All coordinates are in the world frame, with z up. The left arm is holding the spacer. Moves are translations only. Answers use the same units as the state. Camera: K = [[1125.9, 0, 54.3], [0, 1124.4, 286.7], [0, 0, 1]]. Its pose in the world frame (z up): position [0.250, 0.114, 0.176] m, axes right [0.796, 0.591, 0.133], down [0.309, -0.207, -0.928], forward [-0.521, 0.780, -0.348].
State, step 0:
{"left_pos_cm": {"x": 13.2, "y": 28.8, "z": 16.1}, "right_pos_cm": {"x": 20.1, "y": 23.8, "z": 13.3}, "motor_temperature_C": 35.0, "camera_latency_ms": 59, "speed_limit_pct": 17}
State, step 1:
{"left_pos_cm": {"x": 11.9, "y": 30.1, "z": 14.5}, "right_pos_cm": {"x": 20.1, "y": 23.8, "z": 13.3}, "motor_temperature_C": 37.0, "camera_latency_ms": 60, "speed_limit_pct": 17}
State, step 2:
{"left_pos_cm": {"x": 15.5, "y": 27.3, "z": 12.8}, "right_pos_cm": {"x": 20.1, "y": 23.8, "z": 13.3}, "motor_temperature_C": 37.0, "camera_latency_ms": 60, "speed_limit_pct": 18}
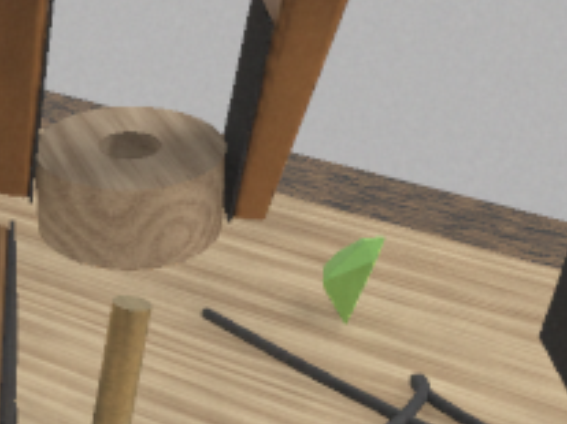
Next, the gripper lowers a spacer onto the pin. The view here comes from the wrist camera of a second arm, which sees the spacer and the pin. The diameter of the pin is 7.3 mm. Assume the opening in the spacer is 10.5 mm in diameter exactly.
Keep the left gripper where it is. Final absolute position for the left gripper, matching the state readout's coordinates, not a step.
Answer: {"x": 15.5, "y": 27.3, "z": 12.8}
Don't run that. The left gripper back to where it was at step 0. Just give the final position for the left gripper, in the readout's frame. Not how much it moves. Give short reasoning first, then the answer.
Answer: Now at {"x": 15.5, "y": 27.3, "z": 12.8}
Move by {"x": -2.3, "y": 1.5, "z": 3.3}
x: 15.5 - 2.3 = 13.2
y: 27.3 + 1.5 = 28.8
z: 12.8 + 3.3 = 16.1
Answer: {"x": 13.2, "y": 28.8, "z": 16.1}
